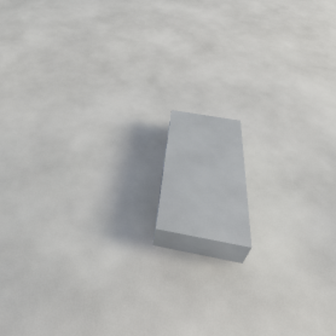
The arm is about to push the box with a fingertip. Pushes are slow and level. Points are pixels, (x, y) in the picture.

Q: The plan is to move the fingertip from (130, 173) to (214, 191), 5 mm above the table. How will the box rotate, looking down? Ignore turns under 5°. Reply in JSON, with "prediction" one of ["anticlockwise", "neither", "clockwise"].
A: {"prediction": "anticlockwise"}
